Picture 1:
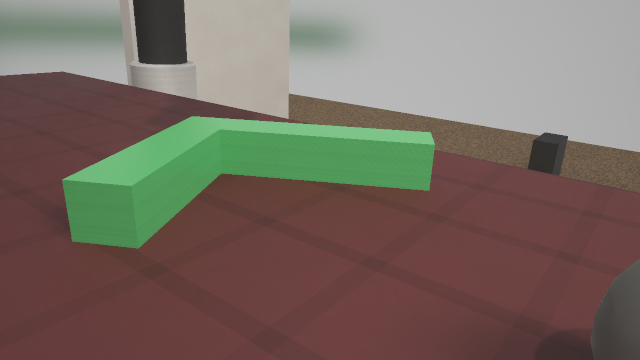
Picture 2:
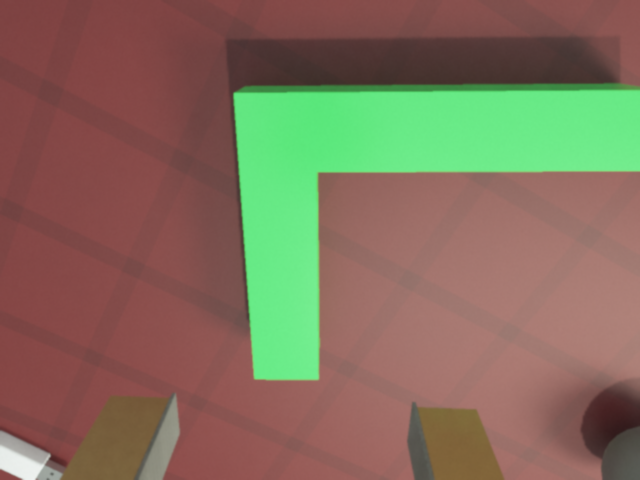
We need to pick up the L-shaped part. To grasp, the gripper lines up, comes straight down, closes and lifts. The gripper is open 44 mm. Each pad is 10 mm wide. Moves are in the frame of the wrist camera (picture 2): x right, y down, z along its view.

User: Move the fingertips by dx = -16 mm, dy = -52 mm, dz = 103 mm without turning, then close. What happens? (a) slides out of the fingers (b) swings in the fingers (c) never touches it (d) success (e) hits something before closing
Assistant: d

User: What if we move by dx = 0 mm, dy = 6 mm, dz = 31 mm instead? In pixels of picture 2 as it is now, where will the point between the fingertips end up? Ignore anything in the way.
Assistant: [300, 395]

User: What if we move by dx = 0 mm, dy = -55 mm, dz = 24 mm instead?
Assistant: [299, 153]

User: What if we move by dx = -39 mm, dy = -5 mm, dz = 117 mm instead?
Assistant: [218, 307]

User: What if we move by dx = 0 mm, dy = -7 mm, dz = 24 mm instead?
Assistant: [299, 353]

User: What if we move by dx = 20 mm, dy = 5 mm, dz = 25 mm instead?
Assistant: [380, 401]

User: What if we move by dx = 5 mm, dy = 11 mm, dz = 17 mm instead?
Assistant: [320, 436]

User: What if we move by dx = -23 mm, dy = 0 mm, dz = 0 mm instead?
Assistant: [171, 417]

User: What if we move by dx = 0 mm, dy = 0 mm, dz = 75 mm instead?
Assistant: [305, 338]
